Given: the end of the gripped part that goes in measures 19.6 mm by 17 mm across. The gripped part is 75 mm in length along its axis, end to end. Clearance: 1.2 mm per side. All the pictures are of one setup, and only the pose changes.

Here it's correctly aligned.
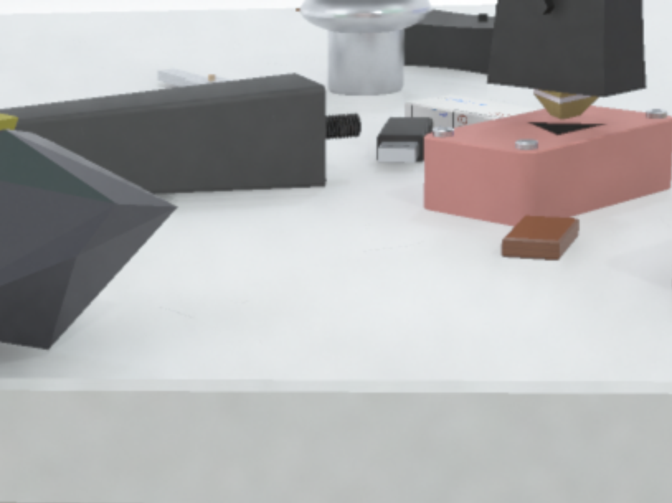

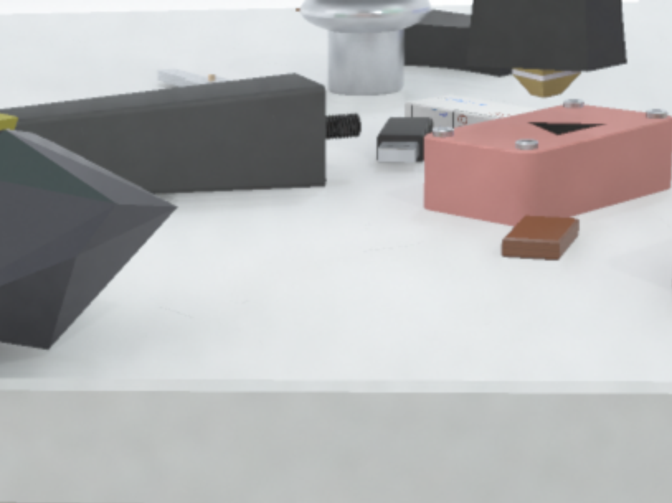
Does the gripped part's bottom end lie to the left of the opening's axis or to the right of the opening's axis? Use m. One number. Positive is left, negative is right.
0.0056

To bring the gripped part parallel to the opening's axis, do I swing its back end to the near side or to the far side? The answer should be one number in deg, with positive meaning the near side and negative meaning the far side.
1.6
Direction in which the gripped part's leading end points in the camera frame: [0.05, 0.95, 0.30]

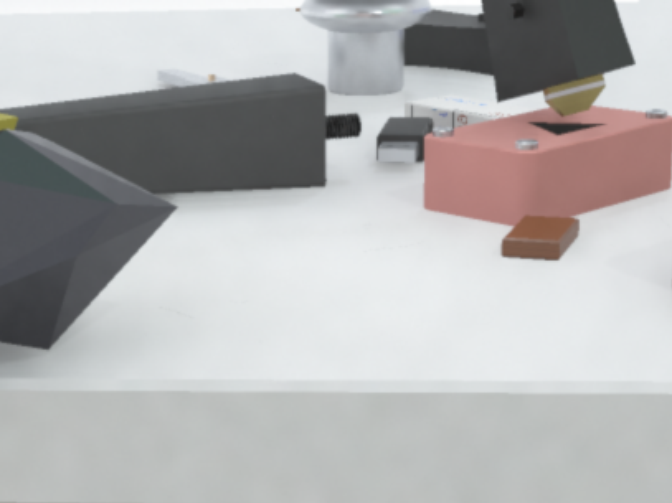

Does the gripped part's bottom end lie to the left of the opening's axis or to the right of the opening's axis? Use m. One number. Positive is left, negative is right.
-0.0021

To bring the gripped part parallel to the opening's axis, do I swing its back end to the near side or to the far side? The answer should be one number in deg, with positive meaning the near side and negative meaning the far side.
10.2
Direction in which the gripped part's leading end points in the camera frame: [0.25, 0.96, 0.10]

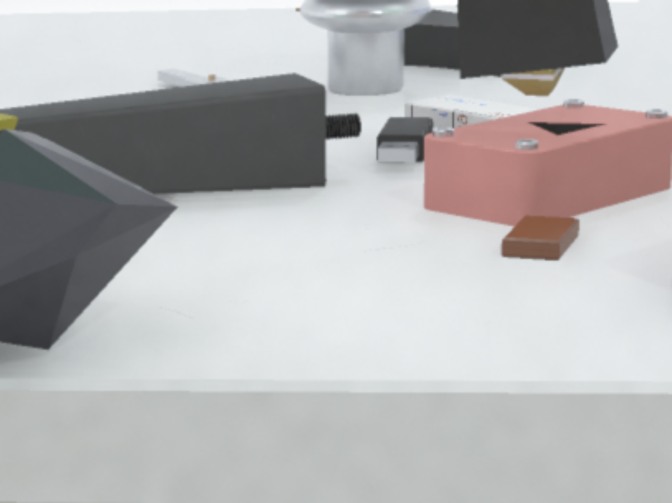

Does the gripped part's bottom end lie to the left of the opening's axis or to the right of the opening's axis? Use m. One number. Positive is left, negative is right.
0.0063

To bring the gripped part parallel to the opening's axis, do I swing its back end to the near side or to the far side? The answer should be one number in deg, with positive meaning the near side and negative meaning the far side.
-3.6
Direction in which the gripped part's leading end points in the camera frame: [0.19, 0.92, 0.35]

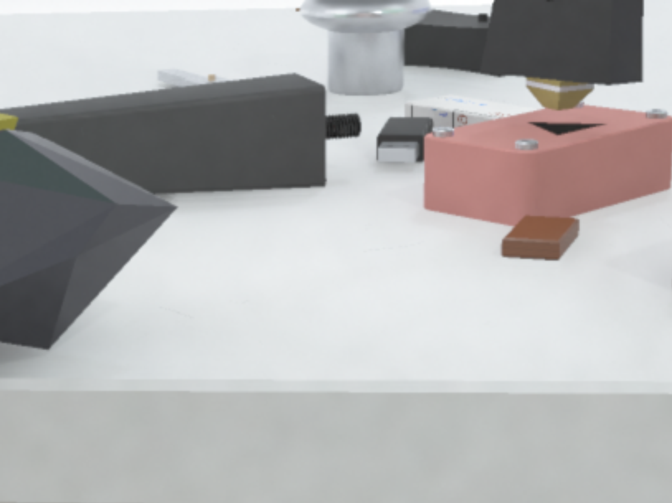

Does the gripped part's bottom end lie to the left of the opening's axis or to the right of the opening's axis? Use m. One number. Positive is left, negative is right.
0.0019

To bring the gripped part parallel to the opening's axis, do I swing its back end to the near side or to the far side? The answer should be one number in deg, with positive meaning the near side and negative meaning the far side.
4.0
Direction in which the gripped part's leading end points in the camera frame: [-0.03, 0.96, 0.27]

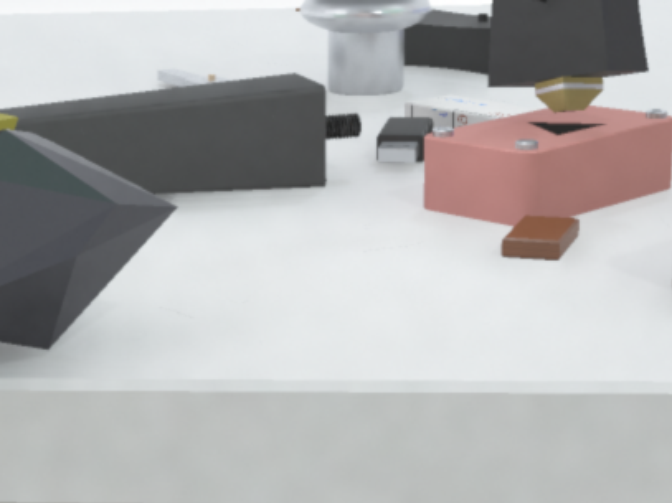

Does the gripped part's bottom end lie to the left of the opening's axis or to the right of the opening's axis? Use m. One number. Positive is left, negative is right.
-0.0011

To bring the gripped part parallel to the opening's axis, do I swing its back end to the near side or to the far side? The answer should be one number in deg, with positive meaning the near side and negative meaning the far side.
13.1
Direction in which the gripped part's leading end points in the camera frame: [0.07, 0.99, 0.09]

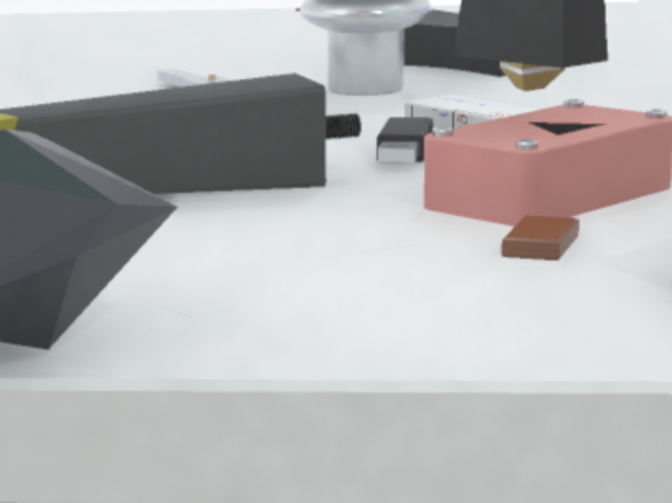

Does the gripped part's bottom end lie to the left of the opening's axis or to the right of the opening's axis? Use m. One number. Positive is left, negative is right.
0.0106

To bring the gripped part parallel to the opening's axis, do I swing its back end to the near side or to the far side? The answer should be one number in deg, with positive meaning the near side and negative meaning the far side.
0.9
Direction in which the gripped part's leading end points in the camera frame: [0.03, 0.95, 0.31]

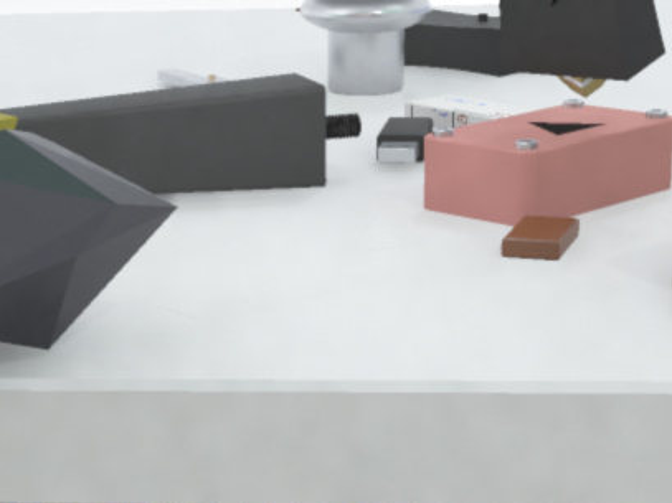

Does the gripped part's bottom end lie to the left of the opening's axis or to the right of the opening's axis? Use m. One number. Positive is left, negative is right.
-0.0061

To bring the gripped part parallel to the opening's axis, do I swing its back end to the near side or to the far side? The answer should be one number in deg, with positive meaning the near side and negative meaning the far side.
-12.6
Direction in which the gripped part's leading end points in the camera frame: [0.24, 0.85, 0.48]
